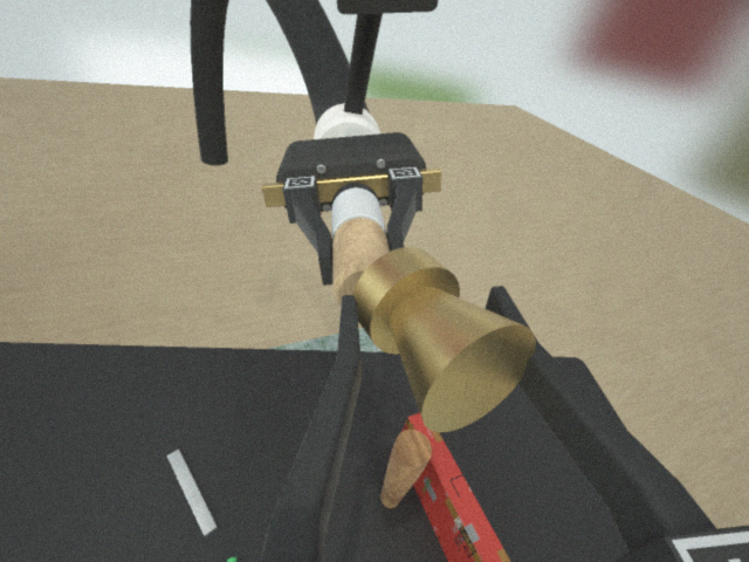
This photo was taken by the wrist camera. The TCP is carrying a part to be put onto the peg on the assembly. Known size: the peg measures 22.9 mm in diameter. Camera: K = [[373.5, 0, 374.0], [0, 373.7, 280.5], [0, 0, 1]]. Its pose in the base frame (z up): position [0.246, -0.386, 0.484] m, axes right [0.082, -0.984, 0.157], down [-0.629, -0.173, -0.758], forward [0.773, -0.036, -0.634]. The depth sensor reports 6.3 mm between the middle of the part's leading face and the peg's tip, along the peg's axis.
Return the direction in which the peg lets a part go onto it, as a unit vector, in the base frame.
[0.98, 0.16, -0.11]
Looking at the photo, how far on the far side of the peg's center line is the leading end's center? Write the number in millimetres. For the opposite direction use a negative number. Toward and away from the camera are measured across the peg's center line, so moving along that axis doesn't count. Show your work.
Leading end at (395, 290), peg at (366, 293)
Gap along the axis ≈ 6.3 mm
Pushed straight on, it lands at (393, 279)
Its miss has a component of 9.3 px towards the camera
Scale that way ≈ 2.36 px/mm
Offset = 9.3 / 2.36 = 3.9 mm
So: -3.9
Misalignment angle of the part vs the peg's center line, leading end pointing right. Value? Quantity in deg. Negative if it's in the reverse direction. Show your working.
Leading end at (395, 290)
30 mm back along its center line: (451, 349)
If it were straight, that would be at (411, 356)
The difference has a component of 42.0 px right
At about 3.76 px/mm, that's 42.0 / 3.76 = 11.2 mm
Its rear end leans asin(11.2 / 30) = 22° that way, so its leading end points left
So: -22
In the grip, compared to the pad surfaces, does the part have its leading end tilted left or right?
left
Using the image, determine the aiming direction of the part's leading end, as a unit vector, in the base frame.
[0.84, 0.52, -0.13]
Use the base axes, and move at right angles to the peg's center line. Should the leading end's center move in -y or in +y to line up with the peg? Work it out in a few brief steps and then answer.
Move right ≈ -10.1 mm, along [0.18, -0.94, 0.29]
Move away from the camera ≈ 3.9 mm, along [-0.06, -0.31, -0.95]
y: -10.1 × -0.94 + 3.9 × -0.31 = 8.3 mm
So: +y
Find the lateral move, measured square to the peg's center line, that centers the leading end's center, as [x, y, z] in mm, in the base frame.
[-2.1, 8.2, -6.7]
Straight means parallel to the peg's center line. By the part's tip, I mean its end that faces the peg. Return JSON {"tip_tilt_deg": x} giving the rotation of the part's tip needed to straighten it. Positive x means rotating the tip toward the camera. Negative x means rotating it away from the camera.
{"tip_tilt_deg": -5}
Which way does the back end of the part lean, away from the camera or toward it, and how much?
Away from the camera, 5 degrees.
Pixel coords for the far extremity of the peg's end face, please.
(370, 314)
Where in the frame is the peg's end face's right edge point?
(393, 288)
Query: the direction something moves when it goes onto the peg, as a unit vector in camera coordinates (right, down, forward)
[-0.09, -0.56, 0.82]
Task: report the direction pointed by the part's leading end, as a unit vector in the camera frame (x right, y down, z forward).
[-0.46, -0.52, 0.72]
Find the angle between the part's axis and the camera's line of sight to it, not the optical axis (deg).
47
